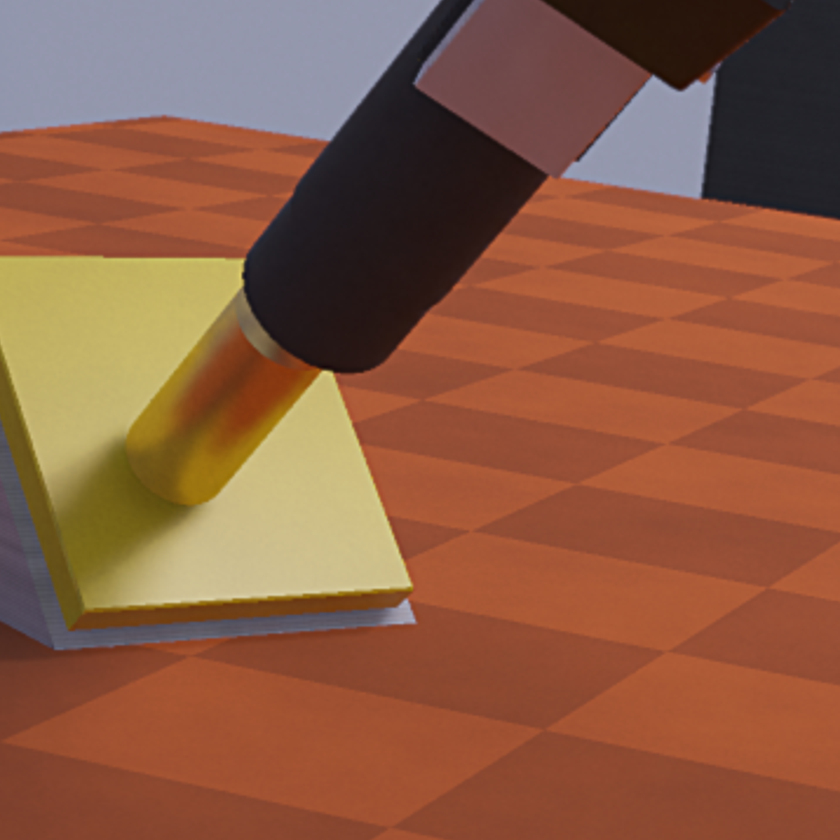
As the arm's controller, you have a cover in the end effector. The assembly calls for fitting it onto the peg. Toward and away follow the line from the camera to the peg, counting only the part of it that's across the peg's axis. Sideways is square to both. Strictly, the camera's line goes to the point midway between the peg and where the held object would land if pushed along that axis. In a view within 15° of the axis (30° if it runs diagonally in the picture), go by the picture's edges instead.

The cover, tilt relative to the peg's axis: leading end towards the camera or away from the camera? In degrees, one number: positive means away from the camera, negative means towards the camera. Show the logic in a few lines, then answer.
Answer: If it were straight, the cover would be seen about 46° from end-on
It's seen about 47° from end-on
Its back end leans 47 - 46 = 1° away from the camera, so its leading end points towards the camera
=> -1

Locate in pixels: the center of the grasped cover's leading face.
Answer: x=320, y=301

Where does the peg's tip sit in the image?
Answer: x=293, y=314

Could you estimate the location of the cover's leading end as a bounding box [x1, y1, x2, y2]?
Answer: [241, 230, 397, 374]

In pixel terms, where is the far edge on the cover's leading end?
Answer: x=357, y=256

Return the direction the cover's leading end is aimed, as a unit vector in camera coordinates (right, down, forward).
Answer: [-0.53, 0.58, 0.62]

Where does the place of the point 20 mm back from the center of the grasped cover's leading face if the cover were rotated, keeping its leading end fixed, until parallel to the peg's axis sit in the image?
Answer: x=384, y=224

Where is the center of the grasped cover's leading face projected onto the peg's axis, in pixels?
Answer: x=310, y=294

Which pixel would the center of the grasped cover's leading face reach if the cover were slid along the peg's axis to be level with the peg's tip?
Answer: x=303, y=322

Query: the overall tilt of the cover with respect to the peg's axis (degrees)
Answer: 0

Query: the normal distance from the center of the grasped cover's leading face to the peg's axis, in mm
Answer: 1.8
